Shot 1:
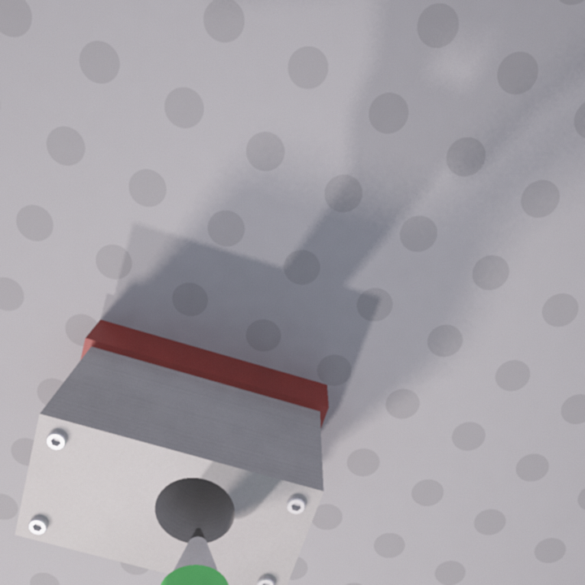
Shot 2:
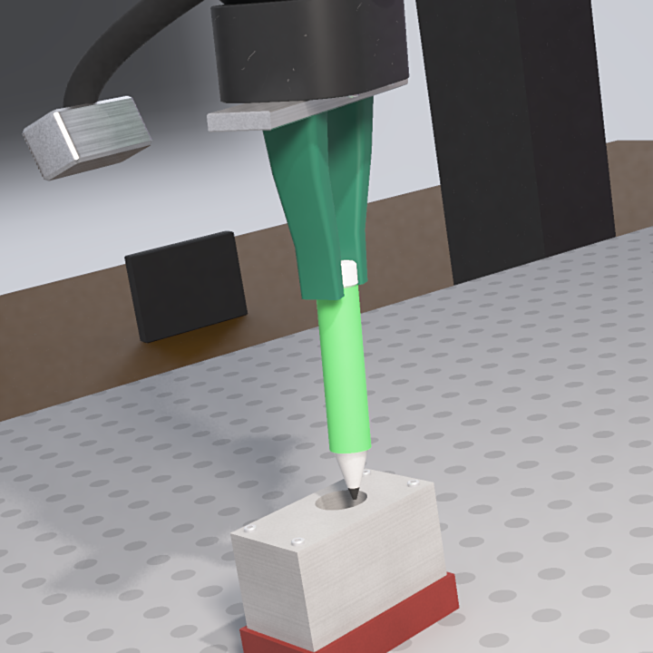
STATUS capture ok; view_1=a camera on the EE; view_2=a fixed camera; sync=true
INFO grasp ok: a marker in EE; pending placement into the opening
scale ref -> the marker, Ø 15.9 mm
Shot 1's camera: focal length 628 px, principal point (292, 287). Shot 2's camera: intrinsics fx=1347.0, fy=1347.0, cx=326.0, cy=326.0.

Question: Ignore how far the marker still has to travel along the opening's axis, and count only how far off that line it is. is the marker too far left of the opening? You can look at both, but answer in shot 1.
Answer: no

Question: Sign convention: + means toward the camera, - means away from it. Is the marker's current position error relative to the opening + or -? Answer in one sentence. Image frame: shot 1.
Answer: The error is -.

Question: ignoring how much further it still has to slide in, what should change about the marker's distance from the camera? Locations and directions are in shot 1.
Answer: make it closer
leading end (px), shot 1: (198, 530)
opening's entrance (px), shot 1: (194, 511)
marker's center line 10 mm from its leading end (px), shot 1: (196, 559)
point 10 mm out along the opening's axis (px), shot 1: (188, 539)
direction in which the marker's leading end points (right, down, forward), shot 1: [-0.09, -0.34, 0.94]
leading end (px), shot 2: (354, 499)
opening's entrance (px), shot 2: (341, 499)
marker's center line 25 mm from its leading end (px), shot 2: (349, 435)
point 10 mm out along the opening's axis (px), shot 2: (337, 475)
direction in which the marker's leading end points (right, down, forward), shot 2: [0.09, 0.99, 0.15]
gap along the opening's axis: 0.2 mm
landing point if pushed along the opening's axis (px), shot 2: (354, 499)
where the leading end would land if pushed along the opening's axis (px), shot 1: (198, 529)

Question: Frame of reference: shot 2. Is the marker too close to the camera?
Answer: Yes.

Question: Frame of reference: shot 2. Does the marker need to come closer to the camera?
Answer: No.
